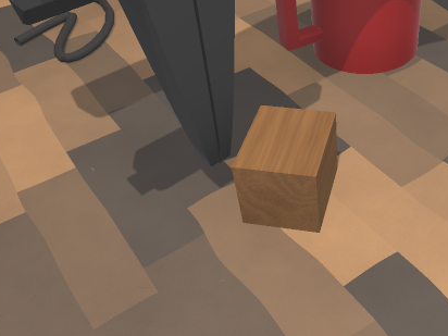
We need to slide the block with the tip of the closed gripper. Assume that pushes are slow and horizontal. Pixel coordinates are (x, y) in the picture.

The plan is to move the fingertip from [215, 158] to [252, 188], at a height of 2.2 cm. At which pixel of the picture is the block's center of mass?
[289, 167]

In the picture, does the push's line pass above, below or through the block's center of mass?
Below it

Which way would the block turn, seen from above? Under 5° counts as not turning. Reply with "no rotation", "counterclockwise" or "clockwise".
counterclockwise
